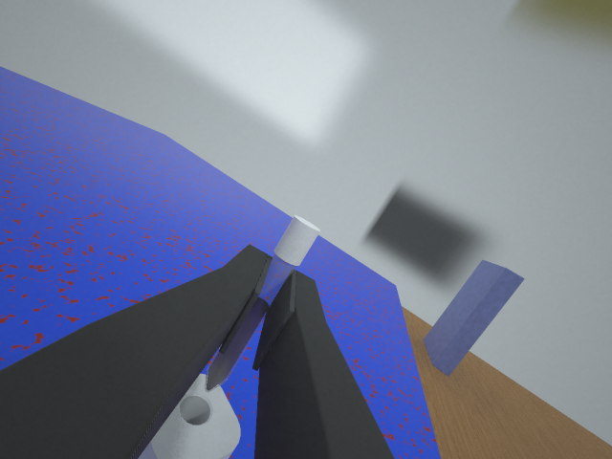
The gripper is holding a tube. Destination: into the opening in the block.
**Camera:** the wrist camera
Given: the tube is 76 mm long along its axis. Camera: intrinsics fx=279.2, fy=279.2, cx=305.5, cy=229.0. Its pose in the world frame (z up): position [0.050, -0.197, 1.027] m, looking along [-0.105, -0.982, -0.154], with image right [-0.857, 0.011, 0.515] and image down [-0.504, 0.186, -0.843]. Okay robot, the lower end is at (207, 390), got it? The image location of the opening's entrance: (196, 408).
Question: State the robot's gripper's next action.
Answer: It's lined up and straight, so slide it straight in.

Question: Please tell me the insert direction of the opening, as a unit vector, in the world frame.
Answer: [0.00, 0.00, -1.00]

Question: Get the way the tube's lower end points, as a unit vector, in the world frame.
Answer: [-0.01, 0.00, -1.00]

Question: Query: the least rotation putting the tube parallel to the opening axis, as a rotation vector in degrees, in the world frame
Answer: [0, 0, 0]

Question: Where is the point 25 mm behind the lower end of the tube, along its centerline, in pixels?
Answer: (237, 339)

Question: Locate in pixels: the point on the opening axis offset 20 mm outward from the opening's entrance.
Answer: (219, 369)

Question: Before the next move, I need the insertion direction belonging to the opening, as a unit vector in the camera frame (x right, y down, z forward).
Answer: [-0.51, 0.84, 0.15]

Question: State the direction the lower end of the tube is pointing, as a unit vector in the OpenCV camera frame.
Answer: [-0.51, 0.85, 0.15]

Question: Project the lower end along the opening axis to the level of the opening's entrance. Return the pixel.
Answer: (195, 409)
